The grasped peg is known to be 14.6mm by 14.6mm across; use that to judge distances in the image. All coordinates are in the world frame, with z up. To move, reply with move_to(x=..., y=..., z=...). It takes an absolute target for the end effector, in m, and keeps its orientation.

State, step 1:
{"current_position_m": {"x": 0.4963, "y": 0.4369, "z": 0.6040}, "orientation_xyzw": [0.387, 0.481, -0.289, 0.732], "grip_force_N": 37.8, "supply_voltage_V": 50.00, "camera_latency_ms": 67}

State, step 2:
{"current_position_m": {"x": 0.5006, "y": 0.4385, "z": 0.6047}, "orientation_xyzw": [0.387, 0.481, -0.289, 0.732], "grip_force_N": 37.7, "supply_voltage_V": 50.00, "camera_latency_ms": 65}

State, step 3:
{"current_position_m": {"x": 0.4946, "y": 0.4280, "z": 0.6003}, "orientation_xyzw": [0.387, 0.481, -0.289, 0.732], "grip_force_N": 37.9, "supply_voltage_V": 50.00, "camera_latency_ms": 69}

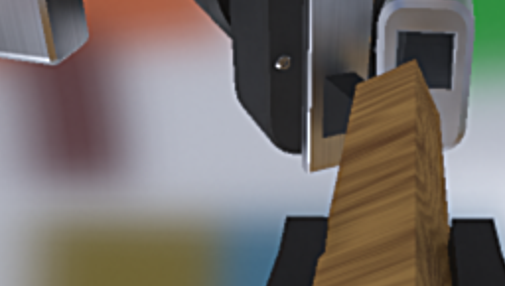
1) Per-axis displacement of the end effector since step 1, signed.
{"x": -0.0017, "y": -0.0089, "z": -0.0037}
